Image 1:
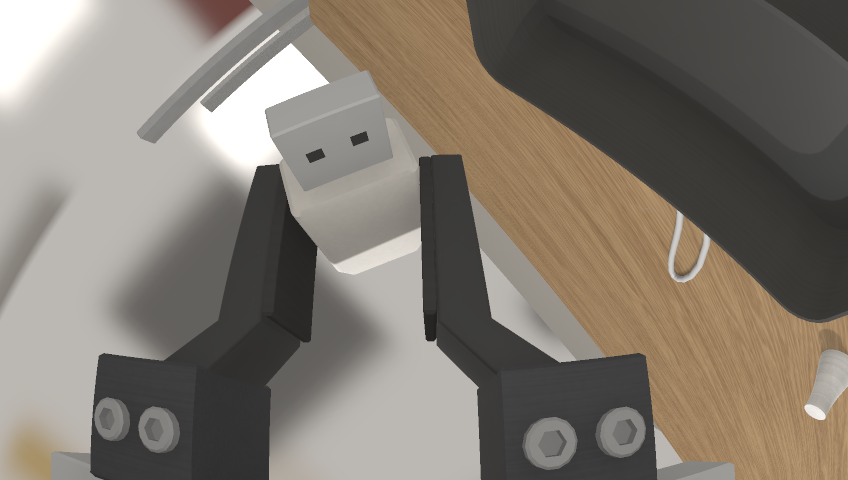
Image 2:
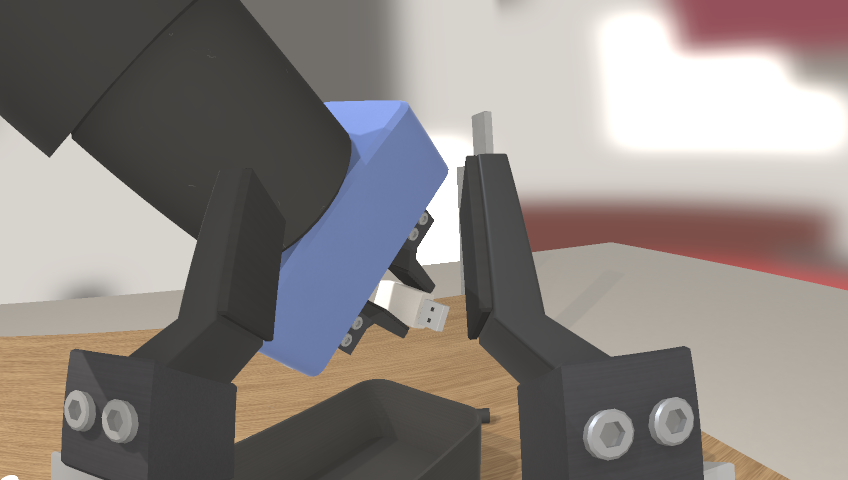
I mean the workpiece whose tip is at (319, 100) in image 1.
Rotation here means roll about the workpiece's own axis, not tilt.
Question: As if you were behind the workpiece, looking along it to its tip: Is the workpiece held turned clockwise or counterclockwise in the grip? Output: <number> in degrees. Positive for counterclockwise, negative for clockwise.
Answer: -20
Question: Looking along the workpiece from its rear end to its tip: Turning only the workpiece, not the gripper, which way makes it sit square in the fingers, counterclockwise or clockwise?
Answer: counterclockwise
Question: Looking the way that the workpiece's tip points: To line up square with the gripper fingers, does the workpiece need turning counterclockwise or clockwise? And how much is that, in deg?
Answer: 20° counterclockwise
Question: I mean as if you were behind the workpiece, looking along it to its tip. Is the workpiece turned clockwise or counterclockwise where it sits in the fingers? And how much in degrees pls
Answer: 20° clockwise
